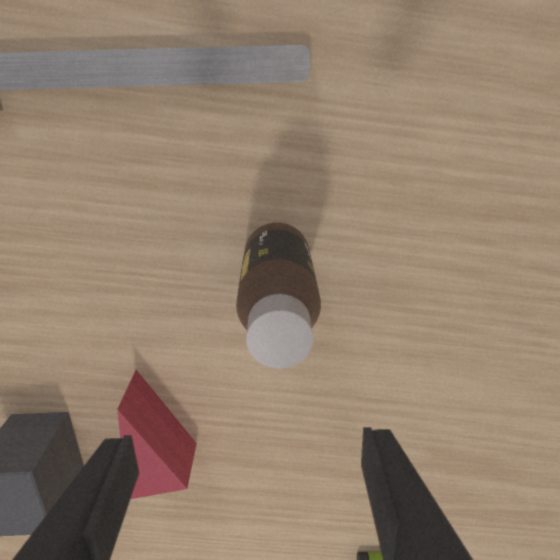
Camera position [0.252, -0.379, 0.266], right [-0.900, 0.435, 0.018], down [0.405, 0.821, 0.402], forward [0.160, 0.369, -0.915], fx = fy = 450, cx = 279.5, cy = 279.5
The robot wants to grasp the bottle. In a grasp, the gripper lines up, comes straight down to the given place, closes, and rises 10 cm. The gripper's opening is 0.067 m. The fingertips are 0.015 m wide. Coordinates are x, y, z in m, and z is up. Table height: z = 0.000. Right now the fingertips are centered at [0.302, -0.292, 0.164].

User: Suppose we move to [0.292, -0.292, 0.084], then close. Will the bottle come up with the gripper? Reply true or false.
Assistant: true

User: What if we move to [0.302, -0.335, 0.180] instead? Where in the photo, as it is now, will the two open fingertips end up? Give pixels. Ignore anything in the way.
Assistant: [13, 379] and [305, 370]

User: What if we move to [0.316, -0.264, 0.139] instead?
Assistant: [164, 469] and [342, 463]

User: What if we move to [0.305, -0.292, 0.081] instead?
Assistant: [180, 321] and [324, 317]

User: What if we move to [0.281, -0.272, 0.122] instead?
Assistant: [240, 390] and [411, 384]

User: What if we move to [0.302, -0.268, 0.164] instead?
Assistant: [177, 504] and [389, 497]

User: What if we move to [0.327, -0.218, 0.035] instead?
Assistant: [224, 392] and [330, 388]

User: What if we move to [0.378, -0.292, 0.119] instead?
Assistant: [9, 435] and [171, 429]

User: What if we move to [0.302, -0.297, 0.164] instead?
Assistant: [126, 444] and [356, 436]
